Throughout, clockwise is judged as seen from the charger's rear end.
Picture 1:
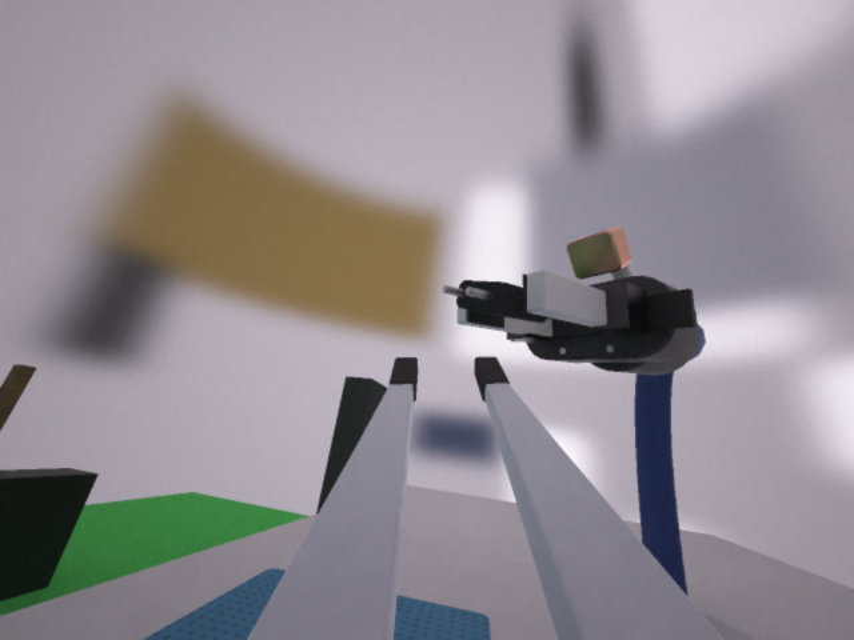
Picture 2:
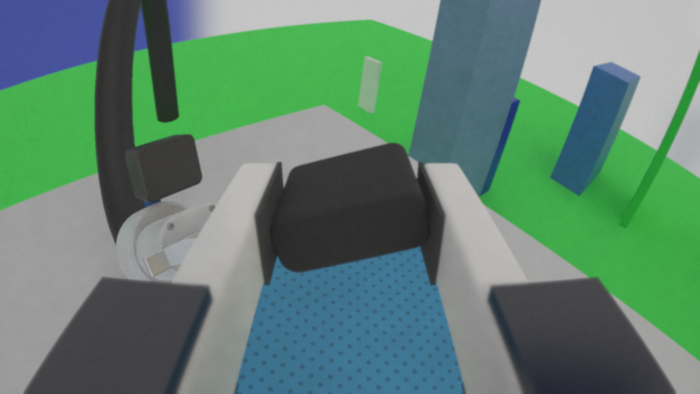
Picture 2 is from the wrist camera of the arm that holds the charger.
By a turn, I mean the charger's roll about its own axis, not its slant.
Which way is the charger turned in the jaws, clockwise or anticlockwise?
anticlockwise
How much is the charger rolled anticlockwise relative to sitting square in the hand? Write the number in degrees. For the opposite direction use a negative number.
14.8
